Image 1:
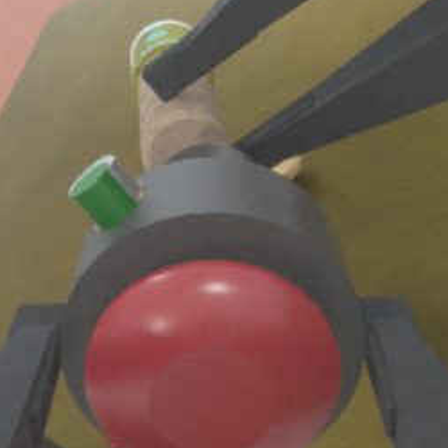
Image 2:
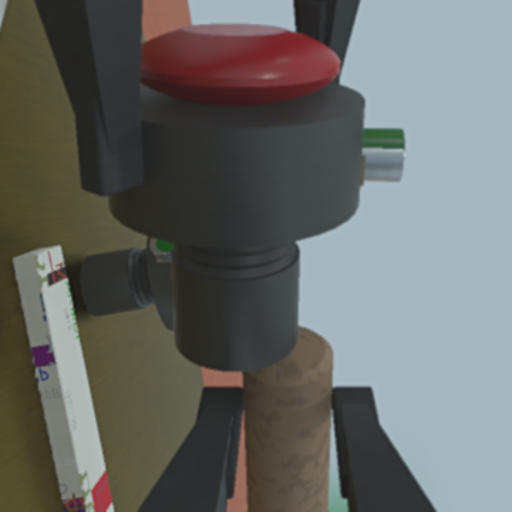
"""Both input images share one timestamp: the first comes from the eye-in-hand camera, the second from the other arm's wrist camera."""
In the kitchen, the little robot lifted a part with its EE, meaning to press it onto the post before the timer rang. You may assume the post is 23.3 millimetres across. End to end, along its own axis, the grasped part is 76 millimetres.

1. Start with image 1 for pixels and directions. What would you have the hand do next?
Swing the part's tail end 5° to the right, pivoting on its leading end. Move the part 3.5 mm to the left and 12.8 mm toward the viewer. Then slide it straight on.
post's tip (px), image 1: (186, 154)
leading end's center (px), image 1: (209, 198)
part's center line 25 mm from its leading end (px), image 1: (210, 248)
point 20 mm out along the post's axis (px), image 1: (192, 185)
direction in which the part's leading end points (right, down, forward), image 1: [0.00, -0.29, 0.96]
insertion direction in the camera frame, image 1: [-0.09, -0.25, 0.96]
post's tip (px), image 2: (287, 348)
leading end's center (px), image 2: (236, 335)
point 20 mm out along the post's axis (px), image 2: (287, 281)
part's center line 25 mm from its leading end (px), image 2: (236, 246)
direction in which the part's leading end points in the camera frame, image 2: [-0.02, 0.94, 0.33]
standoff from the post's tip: 1.6 mm
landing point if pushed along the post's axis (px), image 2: (236, 341)
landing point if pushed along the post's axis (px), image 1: (209, 196)
